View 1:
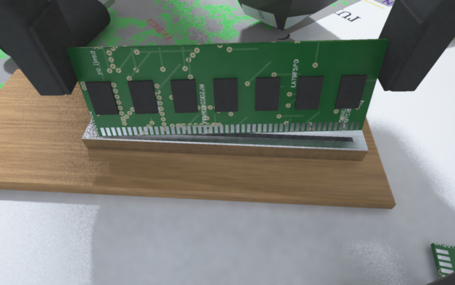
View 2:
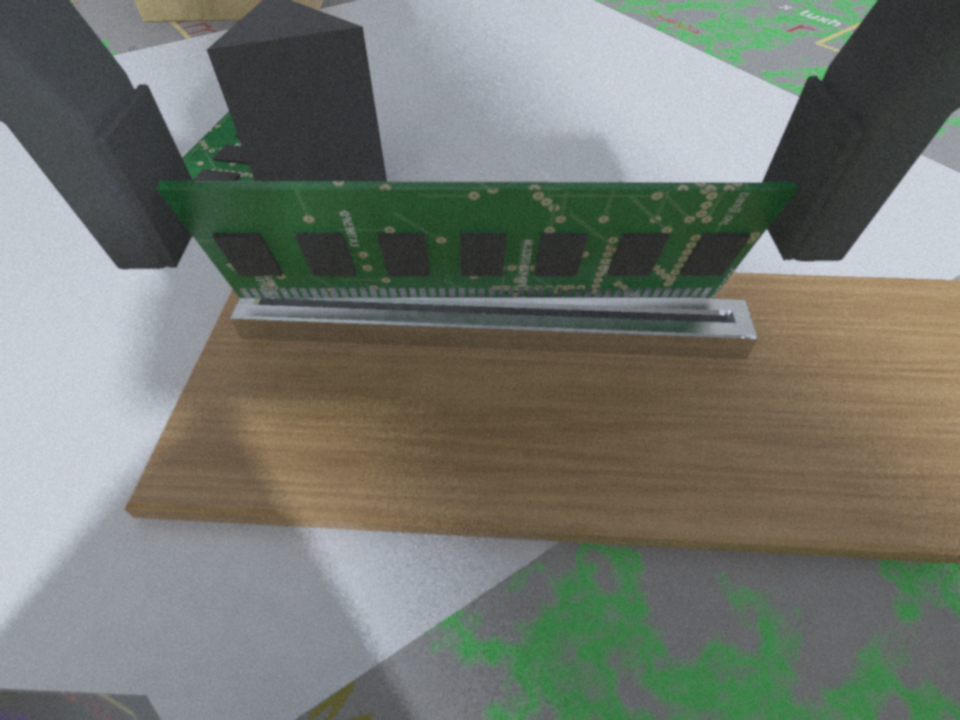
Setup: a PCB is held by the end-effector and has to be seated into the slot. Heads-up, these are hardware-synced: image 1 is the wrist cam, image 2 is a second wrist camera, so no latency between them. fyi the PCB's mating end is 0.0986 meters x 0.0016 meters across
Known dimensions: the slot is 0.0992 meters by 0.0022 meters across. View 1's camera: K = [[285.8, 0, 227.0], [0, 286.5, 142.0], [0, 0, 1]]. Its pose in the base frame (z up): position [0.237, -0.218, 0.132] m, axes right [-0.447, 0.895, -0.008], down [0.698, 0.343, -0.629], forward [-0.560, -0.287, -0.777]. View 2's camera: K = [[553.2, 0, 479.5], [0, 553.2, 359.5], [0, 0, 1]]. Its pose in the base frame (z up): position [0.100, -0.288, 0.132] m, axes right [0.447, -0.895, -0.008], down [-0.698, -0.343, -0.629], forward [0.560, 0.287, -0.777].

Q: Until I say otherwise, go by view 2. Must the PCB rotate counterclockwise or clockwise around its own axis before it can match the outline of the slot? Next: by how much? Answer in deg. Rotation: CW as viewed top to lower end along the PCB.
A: 4 degrees clockwise
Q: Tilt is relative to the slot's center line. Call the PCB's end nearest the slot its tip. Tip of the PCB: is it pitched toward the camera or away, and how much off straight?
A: Away, 15°
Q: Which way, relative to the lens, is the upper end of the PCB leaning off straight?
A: Toward the lens
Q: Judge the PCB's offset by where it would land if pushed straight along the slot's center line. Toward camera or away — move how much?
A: 2 mm toward the camera.
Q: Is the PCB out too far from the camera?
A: Yes
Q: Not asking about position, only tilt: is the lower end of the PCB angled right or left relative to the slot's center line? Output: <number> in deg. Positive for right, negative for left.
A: -1
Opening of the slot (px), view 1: (222, 133)
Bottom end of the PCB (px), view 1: (229, 132)
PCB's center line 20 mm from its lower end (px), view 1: (227, 83)
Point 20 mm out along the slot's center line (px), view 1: (221, 93)
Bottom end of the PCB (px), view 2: (478, 295)
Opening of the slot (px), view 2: (490, 307)
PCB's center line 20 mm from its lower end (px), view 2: (478, 236)
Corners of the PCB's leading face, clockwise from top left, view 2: (253, 292), (700, 291), (701, 298), (252, 298)
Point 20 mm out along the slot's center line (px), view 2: (490, 230)
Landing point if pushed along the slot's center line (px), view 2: (478, 302)
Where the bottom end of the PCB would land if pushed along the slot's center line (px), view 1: (229, 136)
